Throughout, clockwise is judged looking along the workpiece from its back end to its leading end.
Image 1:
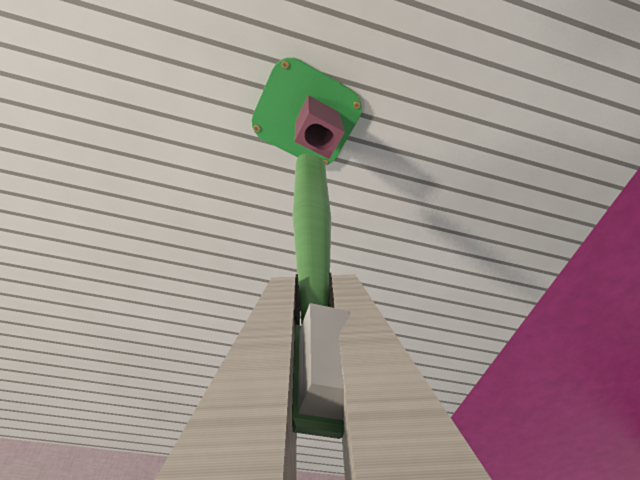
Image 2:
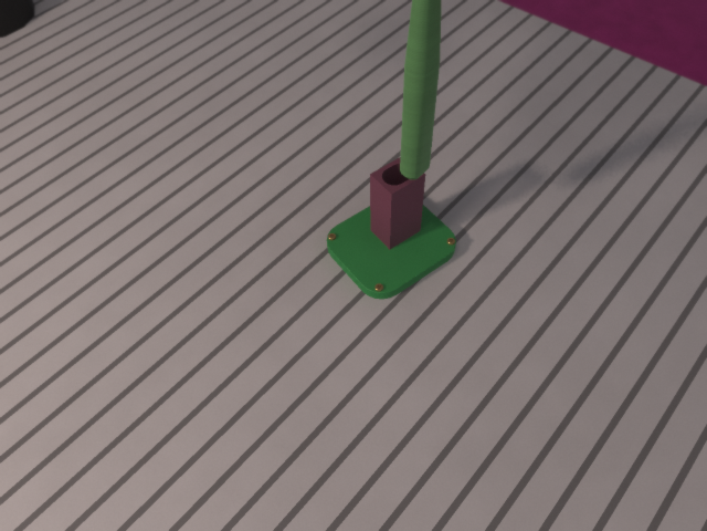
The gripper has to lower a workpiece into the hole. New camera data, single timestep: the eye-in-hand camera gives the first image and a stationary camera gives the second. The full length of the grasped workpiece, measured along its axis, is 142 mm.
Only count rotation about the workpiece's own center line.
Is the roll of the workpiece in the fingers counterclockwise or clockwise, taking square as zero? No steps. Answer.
clockwise
